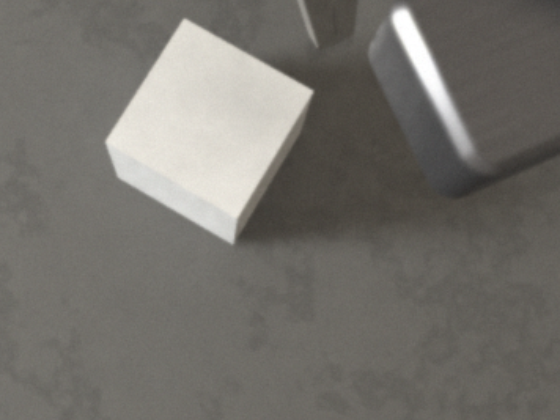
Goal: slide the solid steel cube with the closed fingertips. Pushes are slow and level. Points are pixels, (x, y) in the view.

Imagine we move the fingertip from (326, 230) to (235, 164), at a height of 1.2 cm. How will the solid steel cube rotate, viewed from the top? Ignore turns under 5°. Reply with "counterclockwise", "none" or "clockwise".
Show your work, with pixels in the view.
In the view, it goes mostly left.
The center of mass is at (209, 136). Projected to the push's height, it's at (209, 146).
The push's line passes through the center of mass.
Pushing left, through the center of mass, slides it with almost no turn.
Answer: none
